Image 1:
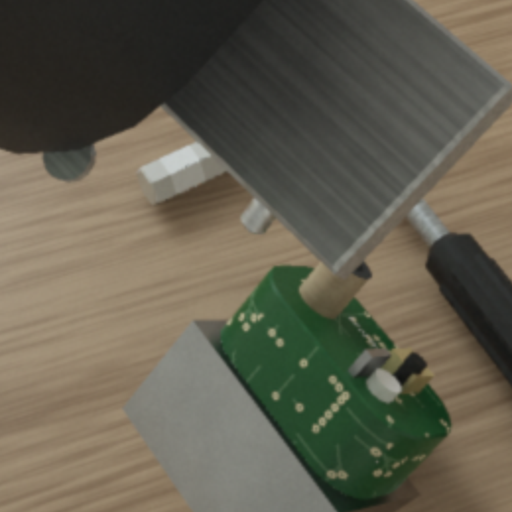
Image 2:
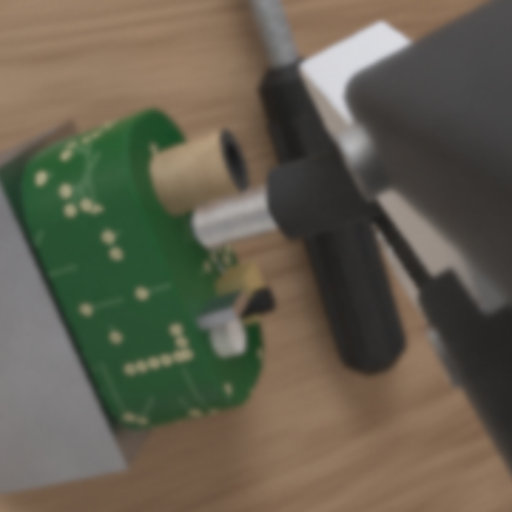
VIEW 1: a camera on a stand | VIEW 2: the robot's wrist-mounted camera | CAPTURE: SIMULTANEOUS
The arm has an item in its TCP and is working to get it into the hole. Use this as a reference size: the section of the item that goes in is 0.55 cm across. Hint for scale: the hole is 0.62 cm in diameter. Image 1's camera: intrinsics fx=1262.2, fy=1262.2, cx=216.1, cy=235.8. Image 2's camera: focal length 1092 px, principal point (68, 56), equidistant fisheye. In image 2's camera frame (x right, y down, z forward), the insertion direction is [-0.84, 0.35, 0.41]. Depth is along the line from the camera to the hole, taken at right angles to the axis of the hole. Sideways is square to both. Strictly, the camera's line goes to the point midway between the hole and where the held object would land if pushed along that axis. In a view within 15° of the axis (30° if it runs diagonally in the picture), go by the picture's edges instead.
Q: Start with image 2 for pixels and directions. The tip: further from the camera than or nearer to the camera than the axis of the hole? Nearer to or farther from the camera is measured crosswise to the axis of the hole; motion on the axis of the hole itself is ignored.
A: nearer
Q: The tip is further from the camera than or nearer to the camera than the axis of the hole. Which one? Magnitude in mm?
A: nearer, 40.3 mm
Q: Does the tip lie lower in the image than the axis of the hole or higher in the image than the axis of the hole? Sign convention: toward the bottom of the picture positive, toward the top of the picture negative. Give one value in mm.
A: 7.1
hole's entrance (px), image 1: (351, 262)
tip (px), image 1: (251, 227)
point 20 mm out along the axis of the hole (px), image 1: (410, 192)
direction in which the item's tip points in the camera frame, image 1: [-0.50, 0.72, 0.48]
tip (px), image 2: (200, 228)
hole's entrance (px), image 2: (234, 160)
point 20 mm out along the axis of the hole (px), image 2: (354, 118)
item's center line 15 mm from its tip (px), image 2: (314, 194)
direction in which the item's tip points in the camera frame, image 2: [-0.80, 0.32, 0.50]
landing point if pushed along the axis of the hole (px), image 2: (152, 243)
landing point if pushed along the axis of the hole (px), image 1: (231, 251)
